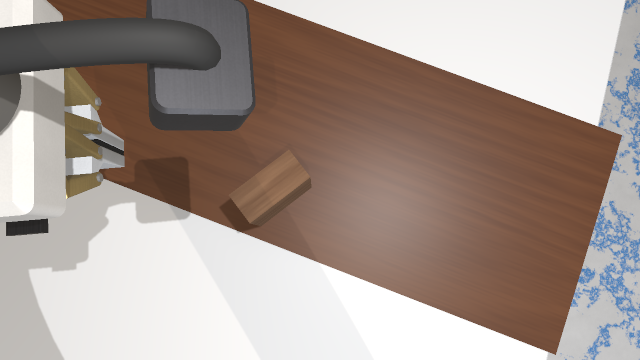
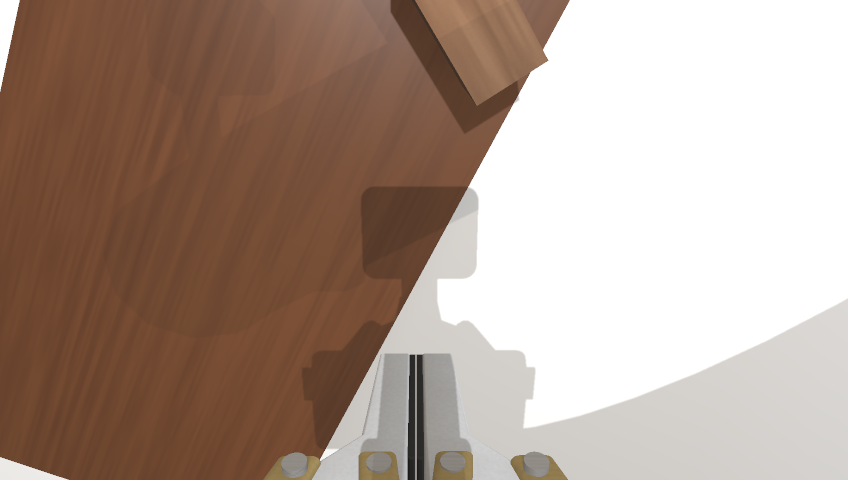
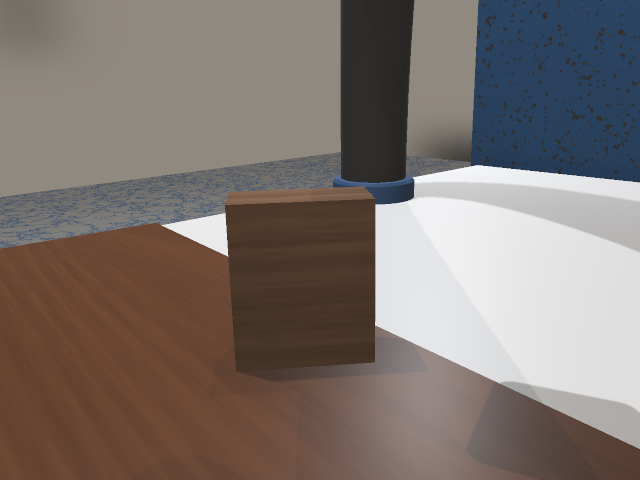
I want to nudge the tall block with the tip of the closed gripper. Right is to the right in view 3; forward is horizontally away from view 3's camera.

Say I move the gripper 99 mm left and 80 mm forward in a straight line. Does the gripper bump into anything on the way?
No
